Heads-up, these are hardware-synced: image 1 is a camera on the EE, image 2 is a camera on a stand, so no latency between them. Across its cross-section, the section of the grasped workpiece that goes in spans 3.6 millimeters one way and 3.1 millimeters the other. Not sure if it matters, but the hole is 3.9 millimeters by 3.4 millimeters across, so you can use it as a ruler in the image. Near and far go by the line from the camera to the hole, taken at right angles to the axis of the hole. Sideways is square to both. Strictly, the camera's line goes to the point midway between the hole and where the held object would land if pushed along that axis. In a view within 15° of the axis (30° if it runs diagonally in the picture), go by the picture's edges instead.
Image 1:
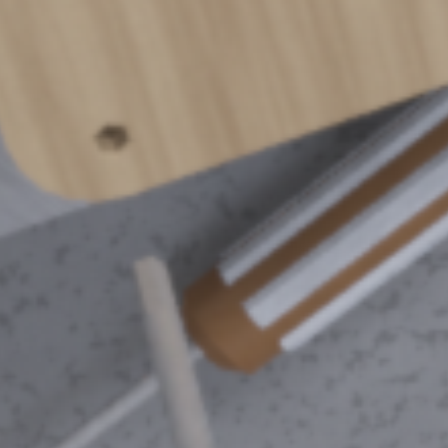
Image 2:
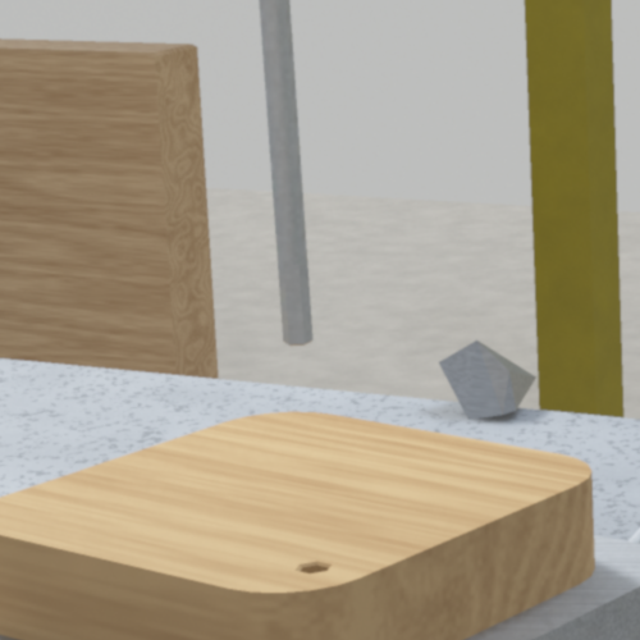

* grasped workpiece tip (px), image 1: (148, 269)
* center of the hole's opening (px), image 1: (112, 140)
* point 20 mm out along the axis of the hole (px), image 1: (140, 226)
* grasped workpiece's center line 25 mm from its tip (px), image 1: (184, 409)
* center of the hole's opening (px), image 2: (313, 567)
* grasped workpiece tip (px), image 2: (298, 342)
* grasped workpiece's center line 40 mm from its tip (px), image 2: (275, 9)
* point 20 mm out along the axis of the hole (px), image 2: (304, 408)
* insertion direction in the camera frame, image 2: [0.04, 0.98, 0.21]
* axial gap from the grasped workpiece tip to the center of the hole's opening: 28.3 mm
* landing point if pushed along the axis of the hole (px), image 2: (311, 569)
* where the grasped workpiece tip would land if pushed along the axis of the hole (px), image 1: (107, 143)
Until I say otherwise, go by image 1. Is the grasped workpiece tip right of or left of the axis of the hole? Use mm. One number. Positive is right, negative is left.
-0.6
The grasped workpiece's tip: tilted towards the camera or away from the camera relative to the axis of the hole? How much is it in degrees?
towards, 1 degree
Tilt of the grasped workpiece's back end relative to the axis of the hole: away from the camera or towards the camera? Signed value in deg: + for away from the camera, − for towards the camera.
+1
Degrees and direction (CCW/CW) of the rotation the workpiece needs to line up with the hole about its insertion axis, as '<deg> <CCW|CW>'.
23 CCW
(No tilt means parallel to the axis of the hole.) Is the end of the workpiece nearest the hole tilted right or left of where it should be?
right
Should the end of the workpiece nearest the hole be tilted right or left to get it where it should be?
left
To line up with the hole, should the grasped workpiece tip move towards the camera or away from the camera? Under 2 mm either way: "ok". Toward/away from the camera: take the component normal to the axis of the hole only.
ok
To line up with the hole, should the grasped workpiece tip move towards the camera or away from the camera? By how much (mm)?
towards, 0.2 mm
